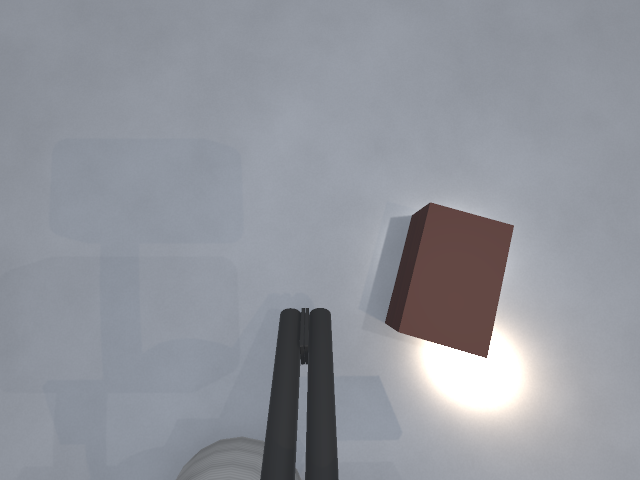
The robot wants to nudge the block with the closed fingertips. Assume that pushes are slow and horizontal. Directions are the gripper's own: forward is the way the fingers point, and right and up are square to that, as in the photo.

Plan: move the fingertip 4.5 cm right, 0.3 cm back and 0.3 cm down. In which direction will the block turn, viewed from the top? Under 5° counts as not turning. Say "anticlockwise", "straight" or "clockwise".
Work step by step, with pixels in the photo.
The push goes from [305, 317] to [423, 328].
In the photo, it goes mostly right.
The center of mass is at [444, 277].
The push's line passes below the center of mass.
Pushing right, below the center of mass, turns it counterclockwise.
Answer: anticlockwise
